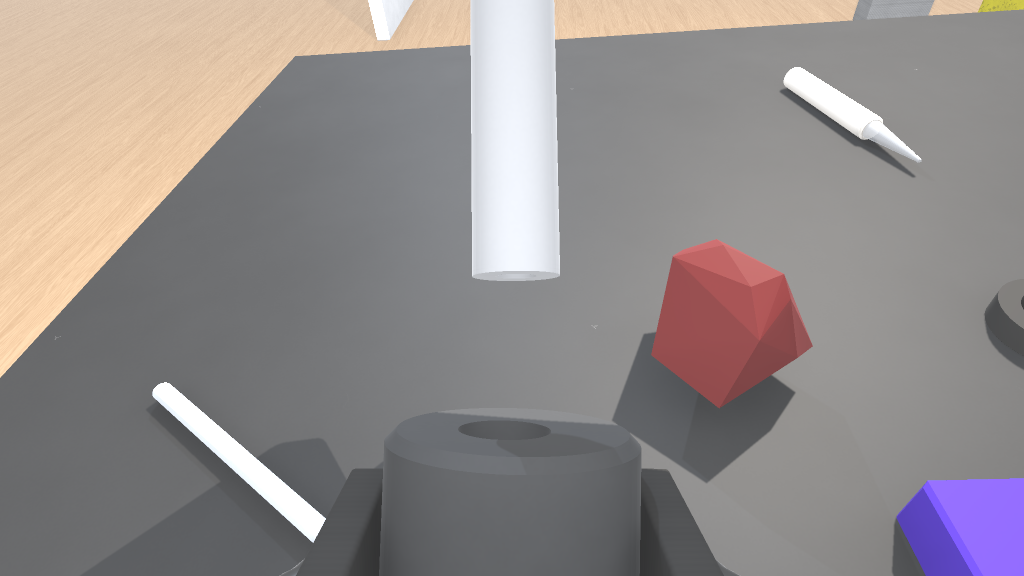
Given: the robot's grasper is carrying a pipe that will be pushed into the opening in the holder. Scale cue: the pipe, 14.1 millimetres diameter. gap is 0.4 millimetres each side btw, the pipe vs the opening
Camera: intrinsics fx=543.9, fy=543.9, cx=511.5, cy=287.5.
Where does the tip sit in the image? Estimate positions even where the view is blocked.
[516, 276]

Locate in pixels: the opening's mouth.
[504, 429]

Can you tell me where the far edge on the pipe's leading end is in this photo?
[515, 280]

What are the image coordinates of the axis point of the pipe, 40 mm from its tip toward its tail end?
[512, 39]

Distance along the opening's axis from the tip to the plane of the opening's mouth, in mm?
25 mm

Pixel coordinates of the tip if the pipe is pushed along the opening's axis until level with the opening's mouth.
[511, 430]

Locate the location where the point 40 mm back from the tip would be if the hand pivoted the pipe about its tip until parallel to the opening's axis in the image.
[522, 33]

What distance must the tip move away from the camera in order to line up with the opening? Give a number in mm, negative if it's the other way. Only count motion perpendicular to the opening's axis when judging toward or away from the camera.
+1

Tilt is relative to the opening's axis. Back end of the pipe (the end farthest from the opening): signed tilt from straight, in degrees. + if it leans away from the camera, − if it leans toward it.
2°

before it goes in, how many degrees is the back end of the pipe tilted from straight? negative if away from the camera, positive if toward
-2°

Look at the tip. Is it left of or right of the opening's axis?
right

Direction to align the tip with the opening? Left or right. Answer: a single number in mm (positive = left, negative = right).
+1

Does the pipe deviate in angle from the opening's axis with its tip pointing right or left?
right

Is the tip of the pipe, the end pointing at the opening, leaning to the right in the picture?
Yes

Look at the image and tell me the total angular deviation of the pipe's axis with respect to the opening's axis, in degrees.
3°
